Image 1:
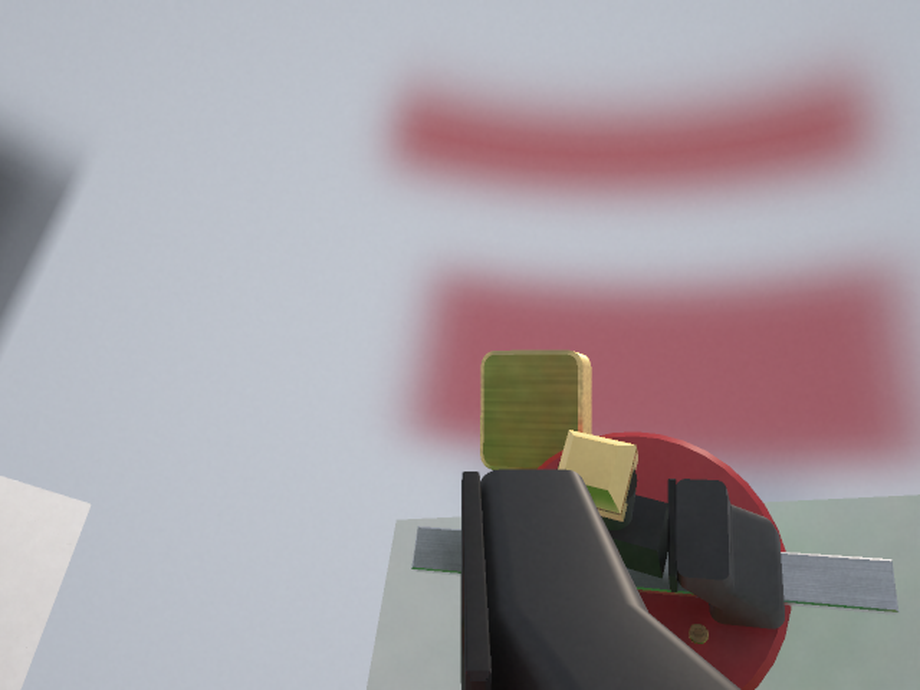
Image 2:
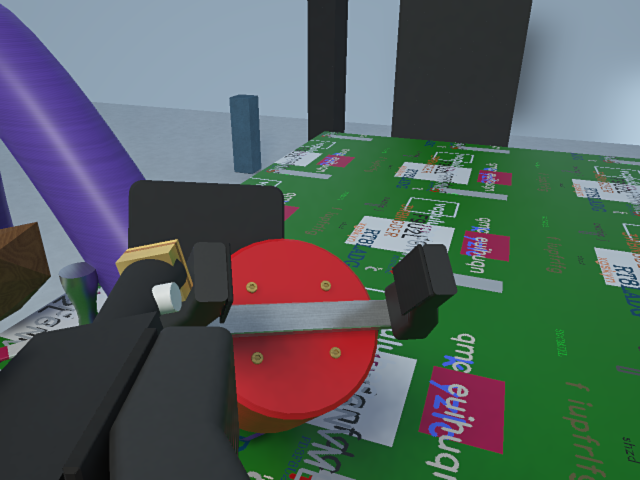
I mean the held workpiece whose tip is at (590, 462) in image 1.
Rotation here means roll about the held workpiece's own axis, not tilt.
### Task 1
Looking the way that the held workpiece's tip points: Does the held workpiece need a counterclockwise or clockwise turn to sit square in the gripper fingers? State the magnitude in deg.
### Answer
12° clockwise

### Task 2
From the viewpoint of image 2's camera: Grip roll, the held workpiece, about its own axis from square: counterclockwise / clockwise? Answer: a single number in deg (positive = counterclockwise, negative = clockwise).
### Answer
+12
